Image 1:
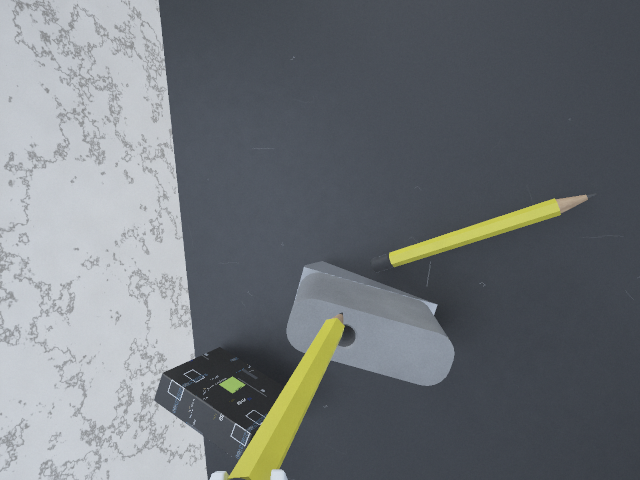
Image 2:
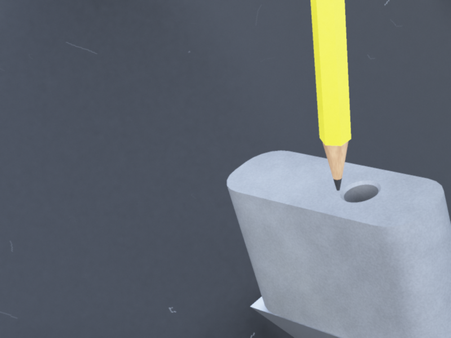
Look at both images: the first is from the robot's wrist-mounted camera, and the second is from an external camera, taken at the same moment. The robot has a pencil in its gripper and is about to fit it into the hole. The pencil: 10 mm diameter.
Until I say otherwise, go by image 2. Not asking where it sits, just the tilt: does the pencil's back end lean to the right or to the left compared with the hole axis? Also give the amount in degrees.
9 deg right
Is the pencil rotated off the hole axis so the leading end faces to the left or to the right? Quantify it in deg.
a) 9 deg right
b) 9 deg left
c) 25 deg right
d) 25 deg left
b
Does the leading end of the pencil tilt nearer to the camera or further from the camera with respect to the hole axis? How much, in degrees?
5 deg further
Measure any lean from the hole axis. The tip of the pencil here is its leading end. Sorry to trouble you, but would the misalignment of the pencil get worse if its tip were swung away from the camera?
Yes
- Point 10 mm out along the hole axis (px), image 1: [344, 344]
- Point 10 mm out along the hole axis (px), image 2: [354, 166]
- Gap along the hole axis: 11.2 mm
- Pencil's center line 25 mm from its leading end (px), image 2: [334, 124]
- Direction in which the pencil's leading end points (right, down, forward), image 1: [0.22, -0.18, 0.96]
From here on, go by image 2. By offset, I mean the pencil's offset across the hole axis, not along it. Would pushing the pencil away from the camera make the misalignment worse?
No
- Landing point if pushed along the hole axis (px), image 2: [345, 218]
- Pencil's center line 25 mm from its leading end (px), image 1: [331, 332]
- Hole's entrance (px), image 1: [344, 336]
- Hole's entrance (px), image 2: [360, 191]
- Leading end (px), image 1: [342, 313]
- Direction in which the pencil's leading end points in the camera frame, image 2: [0.10, 0.84, 0.53]
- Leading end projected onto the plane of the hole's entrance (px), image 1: [341, 306]
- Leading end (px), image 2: [338, 189]
